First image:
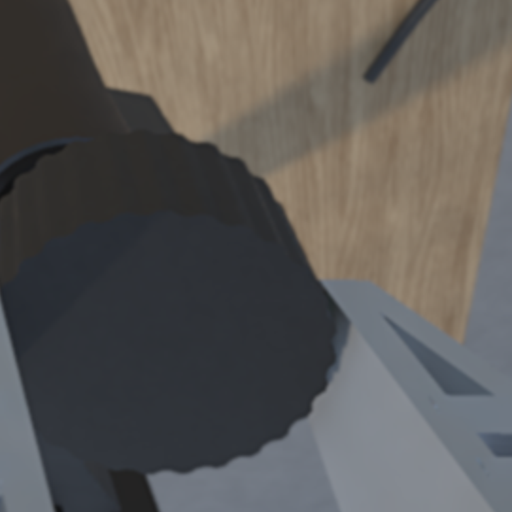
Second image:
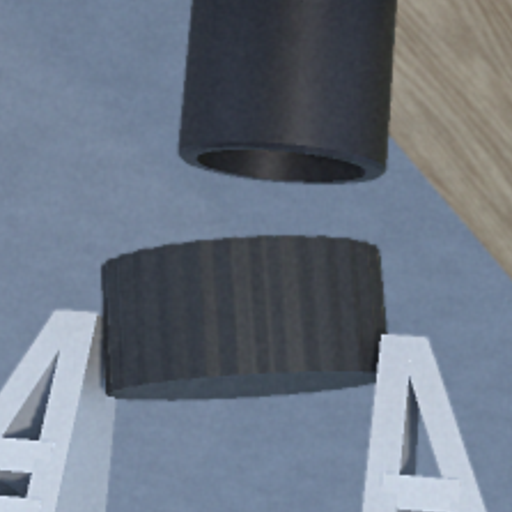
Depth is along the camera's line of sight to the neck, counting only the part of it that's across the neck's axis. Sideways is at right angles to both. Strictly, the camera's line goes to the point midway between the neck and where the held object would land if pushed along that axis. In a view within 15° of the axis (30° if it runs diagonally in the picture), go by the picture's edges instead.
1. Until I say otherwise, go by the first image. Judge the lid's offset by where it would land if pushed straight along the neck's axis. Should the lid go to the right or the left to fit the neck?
It should go to the left.
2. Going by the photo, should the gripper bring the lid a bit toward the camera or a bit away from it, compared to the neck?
A bit away from the camera, 0.9 mm.
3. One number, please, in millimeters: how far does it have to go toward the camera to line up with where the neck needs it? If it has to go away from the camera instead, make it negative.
-0.9 mm
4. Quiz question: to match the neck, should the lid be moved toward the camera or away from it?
Away from it
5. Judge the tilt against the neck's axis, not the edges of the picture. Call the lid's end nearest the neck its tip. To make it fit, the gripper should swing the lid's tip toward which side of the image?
Left
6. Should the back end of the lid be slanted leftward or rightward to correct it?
It should be slanted rightward.
